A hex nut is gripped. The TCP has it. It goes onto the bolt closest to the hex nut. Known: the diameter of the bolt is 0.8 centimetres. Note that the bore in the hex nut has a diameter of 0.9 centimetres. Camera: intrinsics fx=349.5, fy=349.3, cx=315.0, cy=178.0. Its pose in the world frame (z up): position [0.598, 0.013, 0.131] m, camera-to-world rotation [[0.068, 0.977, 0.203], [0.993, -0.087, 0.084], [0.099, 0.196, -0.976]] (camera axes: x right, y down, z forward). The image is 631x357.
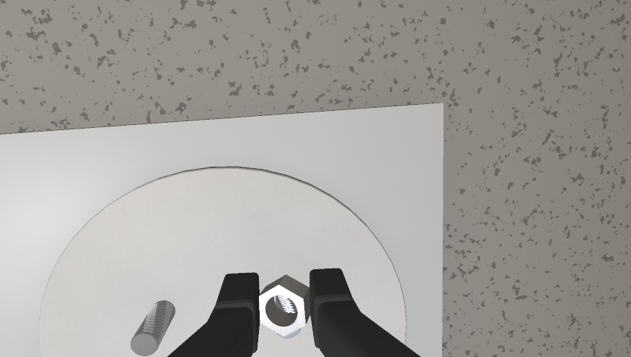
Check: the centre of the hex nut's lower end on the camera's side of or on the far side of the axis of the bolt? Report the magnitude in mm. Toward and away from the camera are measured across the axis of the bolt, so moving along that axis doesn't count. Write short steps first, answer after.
Leading end at (288, 298), bolt at (288, 327)
Gap along the axis ≈ 3.8 mm
Pushed straight on, it lands at (288, 291)
Its miss has a component of 35.5 px towards the camera
Scale that way ≈ 3.04 px/mm
Offset = 35.5 / 3.04 = 11.7 mm
Answer: 11.7 mm to the camera's side

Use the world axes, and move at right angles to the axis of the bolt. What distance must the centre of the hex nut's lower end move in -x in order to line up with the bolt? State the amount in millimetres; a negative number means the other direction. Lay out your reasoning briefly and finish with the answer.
Move right ≈ -0.5 mm, along [0.05, 1.00, 0.00]
Move away from the camera ≈ 11.7 mm, along [1.00, -0.05, 0.00]
x: -0.5 × 0.05 + 11.7 × 1.0 = 11.7 mm
Answer: -11.7

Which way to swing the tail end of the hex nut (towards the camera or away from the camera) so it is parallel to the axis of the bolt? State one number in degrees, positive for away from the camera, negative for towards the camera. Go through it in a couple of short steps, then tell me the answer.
Leading end at (288, 298)
10 mm back along its center line: (277, 317)
If it were straight, that would be at (289, 319)
The difference has a component of 1.5 px towards the camera
At about 3.52 px/mm, that's 1.5 / 3.52 = 0.4 mm
Its tail end leans asin(0.4 / 10) = 2° that way, so its leading end points away from the camera
Answer: +2

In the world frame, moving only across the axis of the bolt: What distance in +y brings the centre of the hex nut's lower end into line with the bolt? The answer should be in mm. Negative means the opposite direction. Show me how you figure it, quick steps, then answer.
Move right ≈ -0.5 mm, along [0.05, 1.00, 0.00]
Move away from the camera ≈ 11.7 mm, along [1.00, -0.05, 0.00]
y: -0.5 × 1.0 + 11.7 × -0.05 = -1.1 mm
Answer: -1.1

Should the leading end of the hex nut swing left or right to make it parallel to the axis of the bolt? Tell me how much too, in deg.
18° left

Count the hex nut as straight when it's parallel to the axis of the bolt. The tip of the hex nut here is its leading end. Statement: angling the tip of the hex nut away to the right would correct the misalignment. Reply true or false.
false

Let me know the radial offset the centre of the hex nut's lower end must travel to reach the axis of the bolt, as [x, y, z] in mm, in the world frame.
[11.6, -1.0, 0.0]

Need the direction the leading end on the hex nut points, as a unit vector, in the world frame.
[0.06, 0.31, -0.95]

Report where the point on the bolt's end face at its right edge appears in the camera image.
(300, 326)

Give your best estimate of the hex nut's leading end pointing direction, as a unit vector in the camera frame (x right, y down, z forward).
[0.22, -0.16, 0.96]

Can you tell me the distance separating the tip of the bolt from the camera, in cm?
11.5 cm

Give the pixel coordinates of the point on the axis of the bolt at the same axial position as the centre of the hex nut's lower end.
(288, 335)
